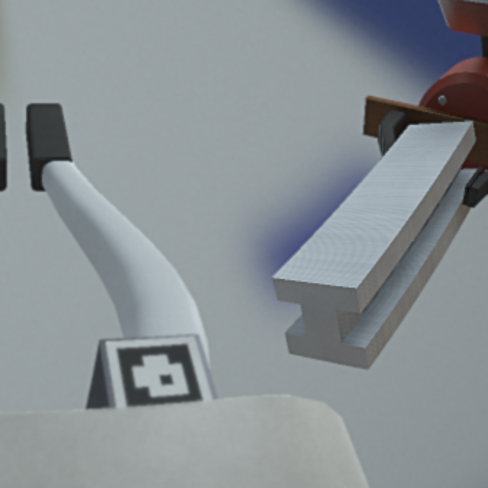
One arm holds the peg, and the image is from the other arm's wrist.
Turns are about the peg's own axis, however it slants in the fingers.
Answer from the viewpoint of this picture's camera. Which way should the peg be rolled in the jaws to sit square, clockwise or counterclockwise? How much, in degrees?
clockwise, 16°

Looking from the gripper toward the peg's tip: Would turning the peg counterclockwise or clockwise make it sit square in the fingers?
counterclockwise

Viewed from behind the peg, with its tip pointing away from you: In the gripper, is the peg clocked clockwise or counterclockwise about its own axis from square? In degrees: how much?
clockwise, 16°
